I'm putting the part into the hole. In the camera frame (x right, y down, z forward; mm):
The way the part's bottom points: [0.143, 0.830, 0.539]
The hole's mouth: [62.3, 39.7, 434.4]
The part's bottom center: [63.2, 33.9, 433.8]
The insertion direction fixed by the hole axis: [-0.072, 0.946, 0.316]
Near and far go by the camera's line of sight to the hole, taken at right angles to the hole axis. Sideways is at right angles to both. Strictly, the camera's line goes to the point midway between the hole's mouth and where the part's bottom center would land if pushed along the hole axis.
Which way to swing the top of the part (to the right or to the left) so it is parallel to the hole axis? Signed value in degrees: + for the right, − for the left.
9
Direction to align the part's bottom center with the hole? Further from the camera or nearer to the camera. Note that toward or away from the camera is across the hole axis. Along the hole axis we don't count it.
nearer
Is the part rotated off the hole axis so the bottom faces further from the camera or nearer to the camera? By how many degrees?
further, 17°
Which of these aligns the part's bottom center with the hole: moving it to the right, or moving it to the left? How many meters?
left, 0.0003 m
